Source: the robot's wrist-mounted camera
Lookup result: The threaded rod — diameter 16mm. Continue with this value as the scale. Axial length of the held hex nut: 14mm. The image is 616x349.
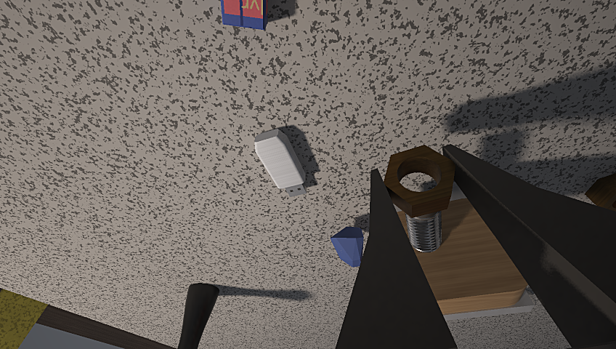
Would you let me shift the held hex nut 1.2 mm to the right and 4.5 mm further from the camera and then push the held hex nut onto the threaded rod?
Not yet. That move goes the wrong way. Swing the held hex nut's rear end 4° to the left and 13° further from the camera, pivoting on its leading end. Shift the held hex nut 1.2 mm to the right and 4.5 mm nearer to the camera. Then push it straight on.

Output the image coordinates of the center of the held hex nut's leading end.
(417, 188)

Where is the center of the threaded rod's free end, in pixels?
(422, 204)

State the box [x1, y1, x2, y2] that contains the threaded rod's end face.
[405, 192, 439, 218]

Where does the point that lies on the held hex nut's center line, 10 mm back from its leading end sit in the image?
(418, 177)

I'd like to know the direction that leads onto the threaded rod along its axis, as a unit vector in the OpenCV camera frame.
[0.34, 0.68, 0.65]

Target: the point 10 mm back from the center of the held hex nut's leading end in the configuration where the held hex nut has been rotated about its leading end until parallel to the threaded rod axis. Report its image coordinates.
(416, 173)

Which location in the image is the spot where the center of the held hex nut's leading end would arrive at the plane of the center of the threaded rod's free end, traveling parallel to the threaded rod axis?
(418, 197)
